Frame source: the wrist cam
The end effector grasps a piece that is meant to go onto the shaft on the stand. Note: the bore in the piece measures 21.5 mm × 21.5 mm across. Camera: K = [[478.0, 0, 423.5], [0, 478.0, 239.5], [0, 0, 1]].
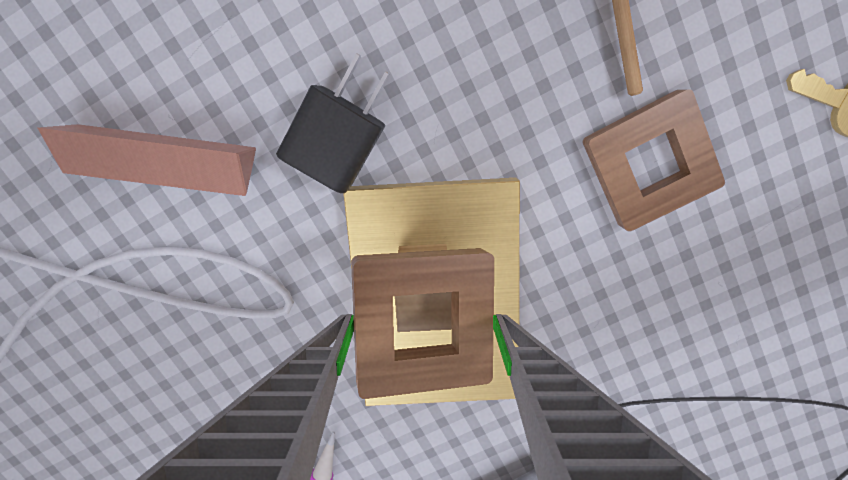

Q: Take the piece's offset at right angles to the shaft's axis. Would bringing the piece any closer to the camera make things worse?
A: Yes
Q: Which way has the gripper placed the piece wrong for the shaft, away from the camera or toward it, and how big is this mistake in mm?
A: Toward the camera, 2.0 mm.
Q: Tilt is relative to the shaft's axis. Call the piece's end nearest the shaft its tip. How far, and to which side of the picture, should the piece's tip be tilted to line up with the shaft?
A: 13° to the right
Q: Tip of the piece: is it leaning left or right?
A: Left.
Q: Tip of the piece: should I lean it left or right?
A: Right.
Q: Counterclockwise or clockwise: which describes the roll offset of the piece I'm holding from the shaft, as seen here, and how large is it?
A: Clockwise, 3°.
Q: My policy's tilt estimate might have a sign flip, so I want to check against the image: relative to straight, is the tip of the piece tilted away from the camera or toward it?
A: The tip is tilted away from the camera.
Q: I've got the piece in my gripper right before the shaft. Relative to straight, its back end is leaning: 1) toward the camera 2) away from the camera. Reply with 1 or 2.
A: 1
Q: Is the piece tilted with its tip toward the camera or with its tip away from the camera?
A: It's tilted 7° with its tip away from the camera.
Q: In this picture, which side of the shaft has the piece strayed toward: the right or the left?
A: It has strayed toward the left.
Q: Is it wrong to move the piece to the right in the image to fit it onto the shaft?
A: No
